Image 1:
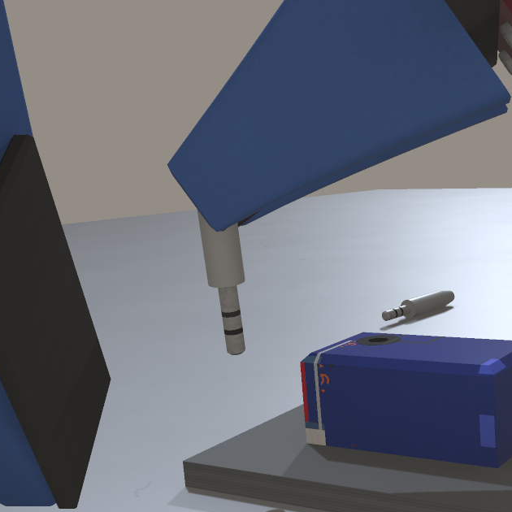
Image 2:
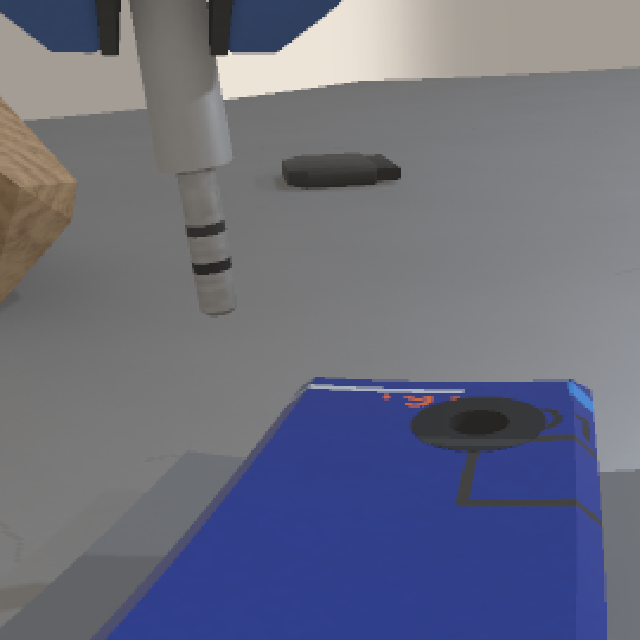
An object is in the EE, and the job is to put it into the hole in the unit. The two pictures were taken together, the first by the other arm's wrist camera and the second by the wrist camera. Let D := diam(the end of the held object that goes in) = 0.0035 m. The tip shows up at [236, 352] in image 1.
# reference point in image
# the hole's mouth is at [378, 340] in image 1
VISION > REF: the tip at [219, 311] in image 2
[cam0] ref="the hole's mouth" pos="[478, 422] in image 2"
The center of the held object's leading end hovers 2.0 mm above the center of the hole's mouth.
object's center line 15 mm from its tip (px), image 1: [226, 277]
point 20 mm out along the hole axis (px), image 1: [371, 242]
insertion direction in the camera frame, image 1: [0.06, 0.98, 0.18]
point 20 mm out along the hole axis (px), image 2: [482, 135]
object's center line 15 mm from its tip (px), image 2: [193, 154]
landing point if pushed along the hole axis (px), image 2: [220, 331]
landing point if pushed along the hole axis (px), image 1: [237, 363]

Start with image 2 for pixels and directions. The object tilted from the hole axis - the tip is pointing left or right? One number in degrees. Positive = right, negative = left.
8

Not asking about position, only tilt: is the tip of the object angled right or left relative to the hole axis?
right

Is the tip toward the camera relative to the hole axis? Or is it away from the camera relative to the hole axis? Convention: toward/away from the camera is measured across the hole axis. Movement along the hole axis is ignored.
away
